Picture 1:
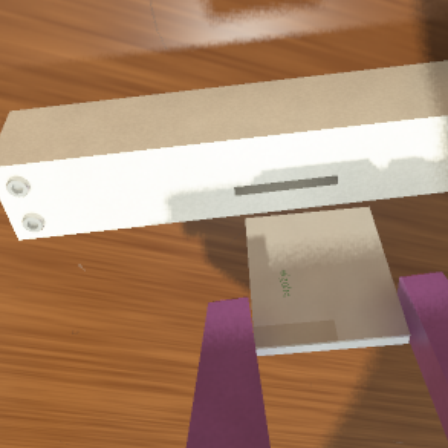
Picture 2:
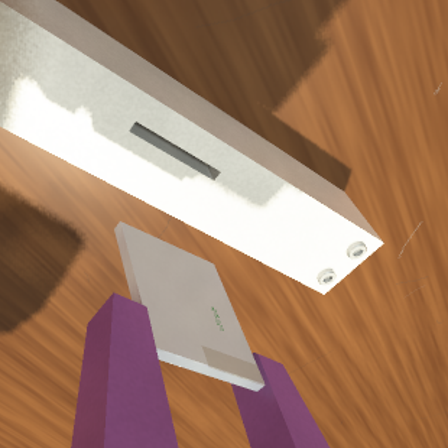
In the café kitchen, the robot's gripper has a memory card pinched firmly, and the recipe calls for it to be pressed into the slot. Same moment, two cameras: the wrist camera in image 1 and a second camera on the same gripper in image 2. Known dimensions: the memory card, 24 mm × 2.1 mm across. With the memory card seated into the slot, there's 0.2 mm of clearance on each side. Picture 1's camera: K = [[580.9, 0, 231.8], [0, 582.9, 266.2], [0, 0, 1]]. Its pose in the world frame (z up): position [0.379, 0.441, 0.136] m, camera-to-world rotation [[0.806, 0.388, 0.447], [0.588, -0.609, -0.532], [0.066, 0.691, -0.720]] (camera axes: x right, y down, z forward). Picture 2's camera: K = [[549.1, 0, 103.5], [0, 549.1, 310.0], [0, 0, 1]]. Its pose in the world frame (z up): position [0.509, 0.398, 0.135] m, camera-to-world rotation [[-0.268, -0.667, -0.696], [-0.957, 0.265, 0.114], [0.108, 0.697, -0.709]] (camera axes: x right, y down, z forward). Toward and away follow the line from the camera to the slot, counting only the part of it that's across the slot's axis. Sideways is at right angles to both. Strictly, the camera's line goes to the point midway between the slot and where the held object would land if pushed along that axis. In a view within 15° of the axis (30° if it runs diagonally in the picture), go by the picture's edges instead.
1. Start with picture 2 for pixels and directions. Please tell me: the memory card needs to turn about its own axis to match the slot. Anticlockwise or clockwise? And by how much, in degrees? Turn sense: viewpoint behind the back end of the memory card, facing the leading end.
0.4° clockwise

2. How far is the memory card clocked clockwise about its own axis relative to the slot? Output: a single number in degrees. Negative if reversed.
-0.4

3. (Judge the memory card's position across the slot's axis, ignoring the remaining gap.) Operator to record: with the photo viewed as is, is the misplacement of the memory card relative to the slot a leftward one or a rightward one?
Leftward

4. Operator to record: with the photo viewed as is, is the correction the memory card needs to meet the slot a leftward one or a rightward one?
Rightward

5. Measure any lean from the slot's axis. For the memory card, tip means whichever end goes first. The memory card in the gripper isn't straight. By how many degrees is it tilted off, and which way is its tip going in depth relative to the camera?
1.7°, tip toward the camera

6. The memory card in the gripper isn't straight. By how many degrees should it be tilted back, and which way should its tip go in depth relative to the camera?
1.7°, tip away from the camera

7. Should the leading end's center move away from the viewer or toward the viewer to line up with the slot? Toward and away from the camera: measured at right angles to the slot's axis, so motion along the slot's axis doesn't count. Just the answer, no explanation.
Toward

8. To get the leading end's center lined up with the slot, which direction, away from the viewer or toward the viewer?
Toward

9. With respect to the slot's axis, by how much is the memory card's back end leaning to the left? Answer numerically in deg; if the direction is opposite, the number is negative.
-1.2

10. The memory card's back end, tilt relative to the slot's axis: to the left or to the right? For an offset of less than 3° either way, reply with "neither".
neither

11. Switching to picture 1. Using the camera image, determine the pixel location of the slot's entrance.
(286, 185)

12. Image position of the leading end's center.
(306, 216)

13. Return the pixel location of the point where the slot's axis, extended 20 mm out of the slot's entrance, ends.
(298, 241)

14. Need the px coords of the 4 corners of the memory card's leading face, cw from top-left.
(245, 217), (369, 206), (368, 214), (246, 225)

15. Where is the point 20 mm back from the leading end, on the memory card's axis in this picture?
(321, 290)

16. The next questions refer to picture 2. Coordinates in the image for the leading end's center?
(166, 246)

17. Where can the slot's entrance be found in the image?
(176, 152)

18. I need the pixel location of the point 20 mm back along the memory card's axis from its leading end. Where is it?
(190, 318)

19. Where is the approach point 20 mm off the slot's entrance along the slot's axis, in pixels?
(197, 202)

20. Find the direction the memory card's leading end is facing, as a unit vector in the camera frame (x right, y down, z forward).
[-0.14, -0.71, 0.69]

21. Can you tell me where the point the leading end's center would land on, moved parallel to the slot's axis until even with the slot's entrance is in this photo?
(146, 183)

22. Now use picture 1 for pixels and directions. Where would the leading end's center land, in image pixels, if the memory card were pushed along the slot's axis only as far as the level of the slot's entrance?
(290, 149)
